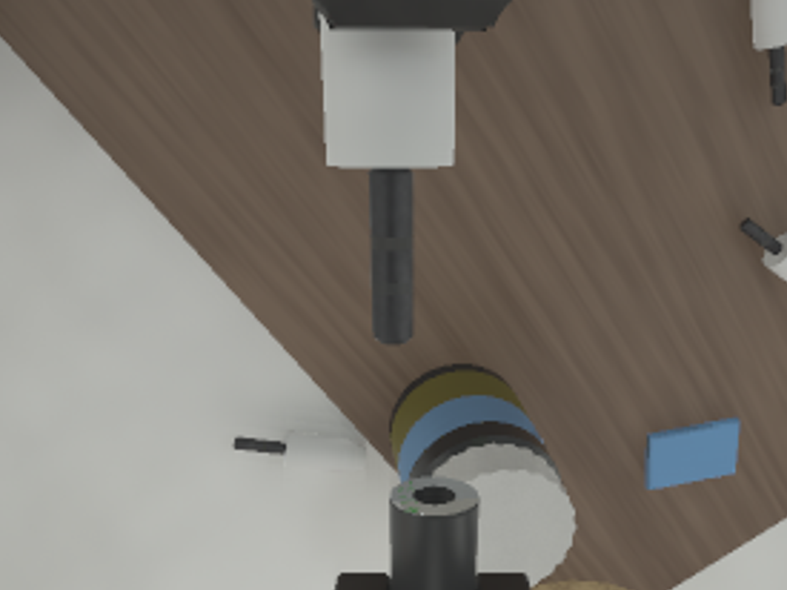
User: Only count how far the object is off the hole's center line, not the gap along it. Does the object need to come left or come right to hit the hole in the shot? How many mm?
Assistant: Right, 3.7 mm
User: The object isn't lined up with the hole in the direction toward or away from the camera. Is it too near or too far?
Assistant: Too near
